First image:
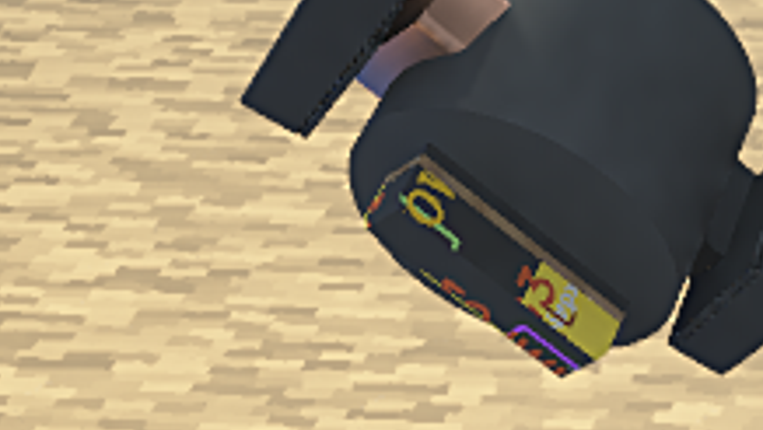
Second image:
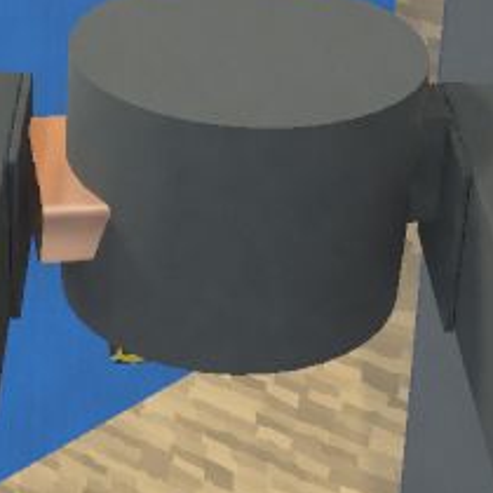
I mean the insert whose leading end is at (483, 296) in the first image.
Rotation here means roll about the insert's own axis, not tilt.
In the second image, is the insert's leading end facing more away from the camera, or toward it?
away
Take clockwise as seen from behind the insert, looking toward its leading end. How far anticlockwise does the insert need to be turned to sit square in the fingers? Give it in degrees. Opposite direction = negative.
-11
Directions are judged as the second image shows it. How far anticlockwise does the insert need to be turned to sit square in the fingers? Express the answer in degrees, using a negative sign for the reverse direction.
-11
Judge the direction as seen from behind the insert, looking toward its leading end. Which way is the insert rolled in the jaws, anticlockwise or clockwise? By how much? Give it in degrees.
anticlockwise, 11 deg
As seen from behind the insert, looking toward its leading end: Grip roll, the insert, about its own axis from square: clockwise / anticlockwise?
anticlockwise
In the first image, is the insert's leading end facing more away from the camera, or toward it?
toward
